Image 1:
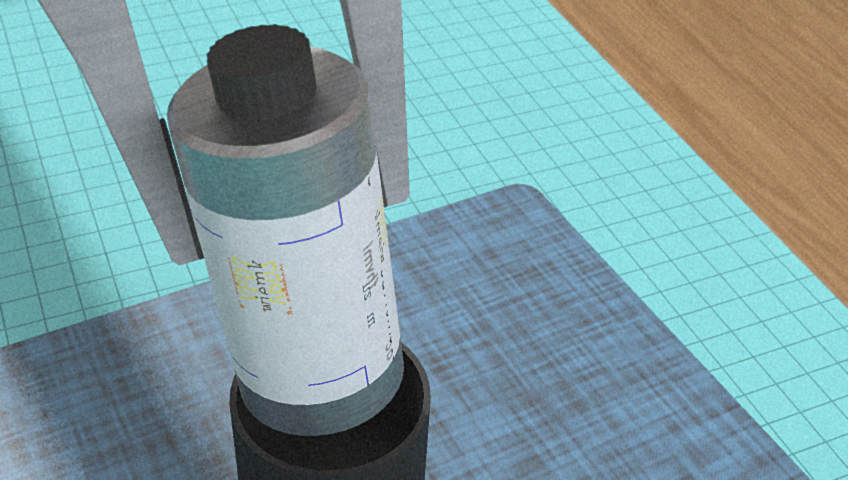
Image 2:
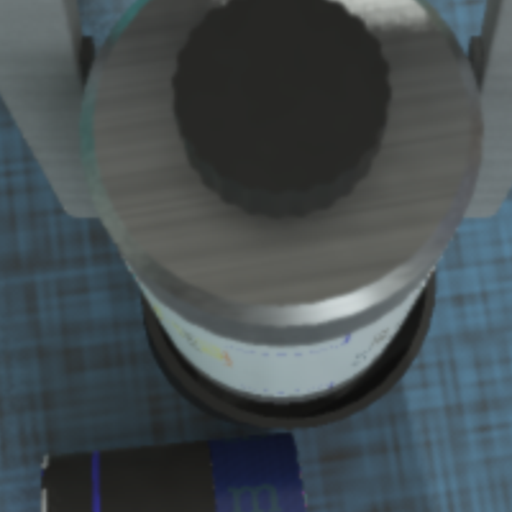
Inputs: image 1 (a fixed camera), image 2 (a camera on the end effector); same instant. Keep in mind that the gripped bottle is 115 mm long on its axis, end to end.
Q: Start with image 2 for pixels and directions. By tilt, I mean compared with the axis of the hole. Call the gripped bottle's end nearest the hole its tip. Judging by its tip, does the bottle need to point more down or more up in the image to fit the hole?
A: up
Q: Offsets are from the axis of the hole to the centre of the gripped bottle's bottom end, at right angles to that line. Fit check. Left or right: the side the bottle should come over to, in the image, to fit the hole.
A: Right
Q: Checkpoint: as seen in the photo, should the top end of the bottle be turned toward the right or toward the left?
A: right
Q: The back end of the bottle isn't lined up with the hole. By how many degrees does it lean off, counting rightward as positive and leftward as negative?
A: -6°
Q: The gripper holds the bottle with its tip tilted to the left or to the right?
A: The tip is tilted to the right.
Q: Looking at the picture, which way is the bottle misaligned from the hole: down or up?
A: Down
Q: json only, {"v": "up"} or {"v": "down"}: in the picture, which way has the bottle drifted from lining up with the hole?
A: {"v": "down"}
